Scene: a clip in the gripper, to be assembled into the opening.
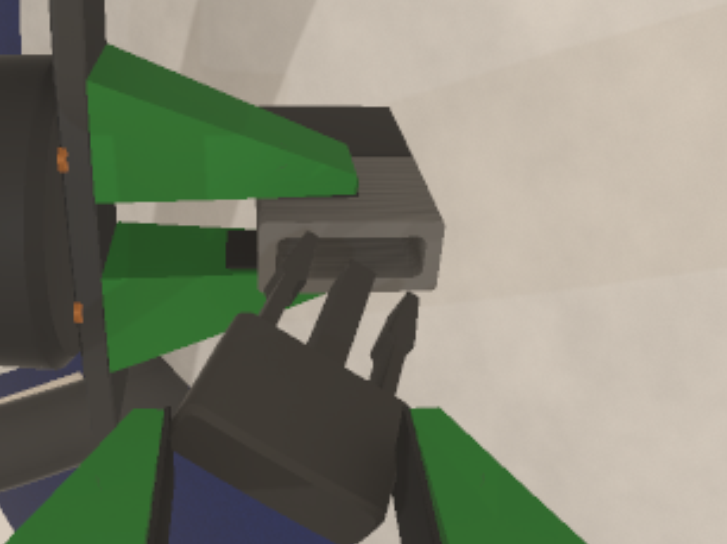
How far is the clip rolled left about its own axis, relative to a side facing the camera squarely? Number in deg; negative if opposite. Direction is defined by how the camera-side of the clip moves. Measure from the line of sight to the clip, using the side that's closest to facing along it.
-13

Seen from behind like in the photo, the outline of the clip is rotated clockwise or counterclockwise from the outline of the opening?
clockwise

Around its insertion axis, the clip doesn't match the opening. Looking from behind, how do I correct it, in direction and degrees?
Counter-clockwise by 26°

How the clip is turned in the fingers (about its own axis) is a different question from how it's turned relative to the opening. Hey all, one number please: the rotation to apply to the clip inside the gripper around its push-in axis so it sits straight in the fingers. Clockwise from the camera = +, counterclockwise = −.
-26°

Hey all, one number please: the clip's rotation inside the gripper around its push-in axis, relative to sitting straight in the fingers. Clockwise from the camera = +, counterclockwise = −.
26°

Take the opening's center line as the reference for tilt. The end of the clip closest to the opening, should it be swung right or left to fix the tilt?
It should be swung left.

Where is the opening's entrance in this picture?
(351, 258)

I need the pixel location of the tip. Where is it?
(354, 278)

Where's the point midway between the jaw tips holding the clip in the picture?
(285, 446)

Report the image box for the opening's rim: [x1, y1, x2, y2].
[275, 236, 427, 279]

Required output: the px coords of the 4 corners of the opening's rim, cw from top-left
(276, 237), (427, 236), (421, 277), (275, 279)

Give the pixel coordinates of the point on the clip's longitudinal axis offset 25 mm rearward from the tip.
(320, 364)

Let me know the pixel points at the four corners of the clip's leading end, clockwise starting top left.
(307, 229), (420, 297), (398, 324), (288, 258)

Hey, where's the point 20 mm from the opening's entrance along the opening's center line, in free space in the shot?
(365, 322)

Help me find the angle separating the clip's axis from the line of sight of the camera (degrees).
34°

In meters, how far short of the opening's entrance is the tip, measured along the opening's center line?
0.0060 m

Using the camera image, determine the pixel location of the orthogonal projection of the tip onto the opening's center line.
(355, 276)

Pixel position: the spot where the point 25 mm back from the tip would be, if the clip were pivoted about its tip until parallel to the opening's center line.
(373, 368)

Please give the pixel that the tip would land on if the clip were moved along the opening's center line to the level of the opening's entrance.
(350, 260)
